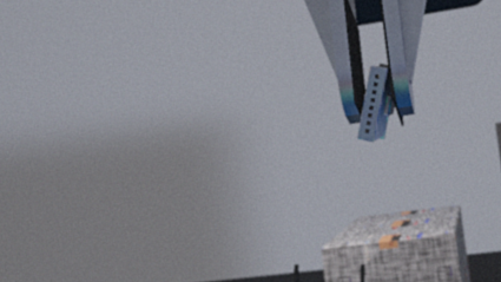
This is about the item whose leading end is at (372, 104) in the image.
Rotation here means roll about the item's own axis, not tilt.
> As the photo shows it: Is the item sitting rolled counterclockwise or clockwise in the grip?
clockwise
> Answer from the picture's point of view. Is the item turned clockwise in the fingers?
yes
